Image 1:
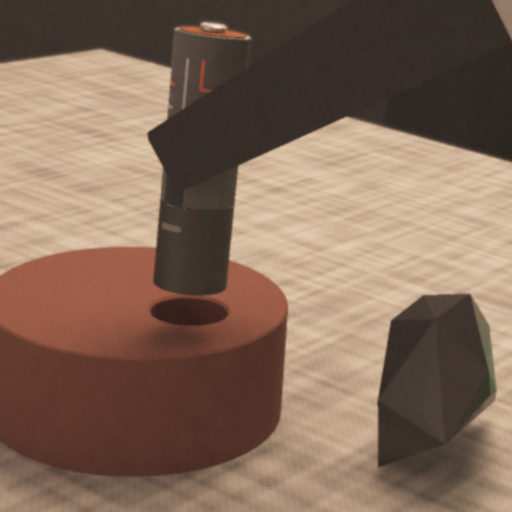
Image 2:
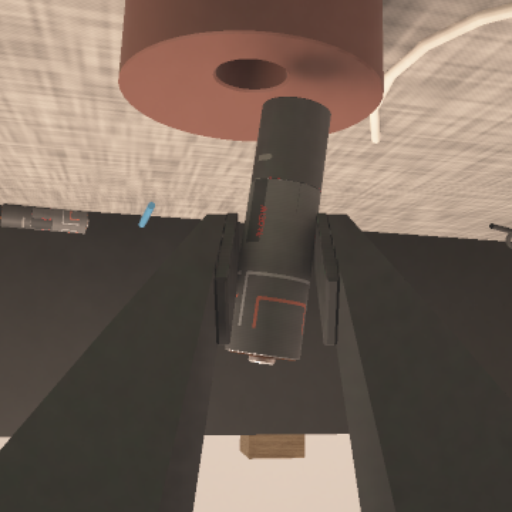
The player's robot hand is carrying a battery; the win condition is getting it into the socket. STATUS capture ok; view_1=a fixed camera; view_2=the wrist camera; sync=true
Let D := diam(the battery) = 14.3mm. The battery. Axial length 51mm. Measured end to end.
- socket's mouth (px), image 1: (189, 309)
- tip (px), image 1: (189, 286)
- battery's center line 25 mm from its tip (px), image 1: (201, 161)
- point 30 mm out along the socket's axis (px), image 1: (195, 170)
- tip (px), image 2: (297, 109)
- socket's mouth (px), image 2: (251, 76)
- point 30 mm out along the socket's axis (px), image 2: (246, 210)
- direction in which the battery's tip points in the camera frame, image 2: [0.14, -0.97, 0.21]
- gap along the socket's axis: 0.0097 m
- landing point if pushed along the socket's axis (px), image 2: (297, 66)
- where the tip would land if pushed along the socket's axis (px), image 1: (187, 331)
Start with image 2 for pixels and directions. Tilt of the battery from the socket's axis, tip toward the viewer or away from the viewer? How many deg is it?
toward, 1°
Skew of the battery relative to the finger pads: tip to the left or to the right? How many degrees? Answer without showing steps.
right, 8°
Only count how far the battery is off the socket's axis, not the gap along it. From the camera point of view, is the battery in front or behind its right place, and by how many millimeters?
In front, 5.6 mm
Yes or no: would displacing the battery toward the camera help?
No
